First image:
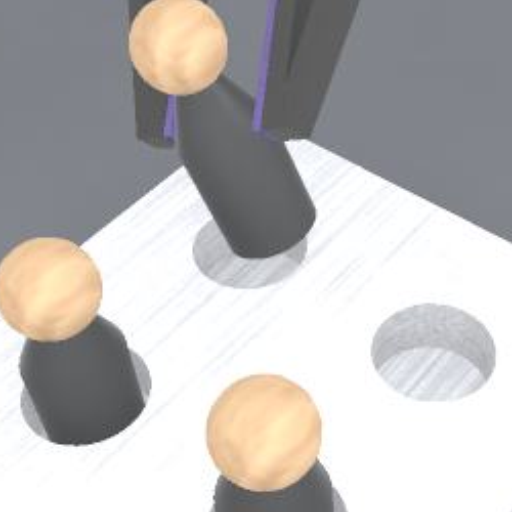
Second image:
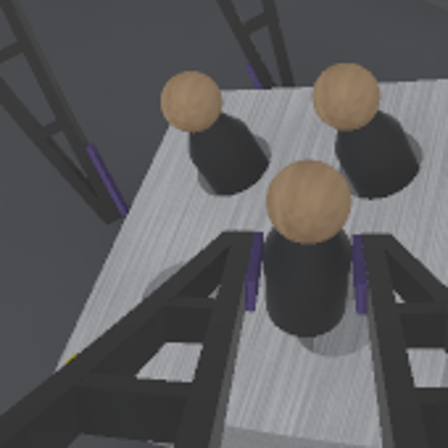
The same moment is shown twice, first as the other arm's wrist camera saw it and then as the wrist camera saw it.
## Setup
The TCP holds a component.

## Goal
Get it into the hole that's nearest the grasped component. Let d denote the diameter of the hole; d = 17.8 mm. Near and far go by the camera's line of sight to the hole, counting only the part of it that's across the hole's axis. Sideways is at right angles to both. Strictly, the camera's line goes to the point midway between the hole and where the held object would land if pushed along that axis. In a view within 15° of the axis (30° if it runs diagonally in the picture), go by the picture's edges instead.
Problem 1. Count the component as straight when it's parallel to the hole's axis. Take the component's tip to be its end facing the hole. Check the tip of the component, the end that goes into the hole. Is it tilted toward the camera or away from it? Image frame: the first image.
Toward the camera
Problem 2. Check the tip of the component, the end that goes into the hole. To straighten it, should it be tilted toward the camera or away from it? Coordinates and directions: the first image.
Away from it
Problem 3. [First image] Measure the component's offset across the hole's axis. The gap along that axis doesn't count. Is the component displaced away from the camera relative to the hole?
No
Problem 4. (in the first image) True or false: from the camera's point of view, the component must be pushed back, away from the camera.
True
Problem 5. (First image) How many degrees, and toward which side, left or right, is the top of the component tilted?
18 degrees, left
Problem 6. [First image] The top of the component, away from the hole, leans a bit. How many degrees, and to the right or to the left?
18° to the left
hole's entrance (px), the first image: [250, 246]
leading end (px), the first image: [274, 229]
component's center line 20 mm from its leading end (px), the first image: [217, 119]
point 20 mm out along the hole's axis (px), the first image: [237, 147]
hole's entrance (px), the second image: [339, 313]
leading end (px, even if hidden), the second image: [306, 304]
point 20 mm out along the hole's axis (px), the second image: [299, 258]
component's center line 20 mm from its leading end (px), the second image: [307, 244]
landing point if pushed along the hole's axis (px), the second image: [316, 317]
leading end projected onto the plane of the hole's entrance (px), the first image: [276, 253]
